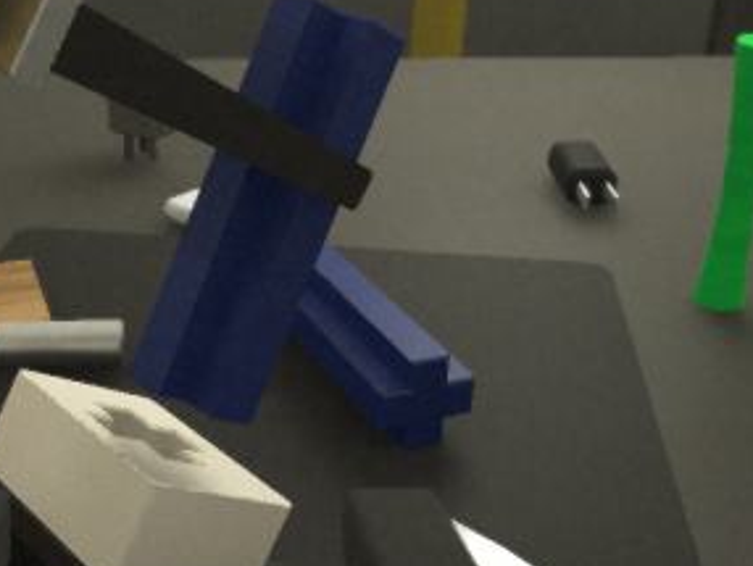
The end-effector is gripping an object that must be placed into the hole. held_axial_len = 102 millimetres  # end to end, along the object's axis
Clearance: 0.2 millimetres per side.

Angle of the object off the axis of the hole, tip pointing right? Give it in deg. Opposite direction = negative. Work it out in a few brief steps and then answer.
Tip at (189, 398)
50 mm back along its center line: (262, 215)
If it were straight, that would be at (270, 218)
The difference has a component of 8.8 px left
At about 4.01 px/mm, that's 8.8 / 4.01 = 2.2 mm
Its tail end leans asin(2.2 / 50) = 3° that way, so its tip points right
Answer: 3

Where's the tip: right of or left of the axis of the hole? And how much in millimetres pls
6.3 mm right
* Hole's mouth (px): (147, 432)
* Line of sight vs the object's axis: 79°
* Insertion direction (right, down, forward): [-0.40, 0.91, 0.12]
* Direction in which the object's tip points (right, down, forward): [-0.36, 0.92, 0.11]
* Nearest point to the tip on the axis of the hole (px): (173, 375)
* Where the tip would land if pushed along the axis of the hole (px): (162, 459)
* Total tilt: 3°
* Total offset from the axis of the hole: 20.7 mm
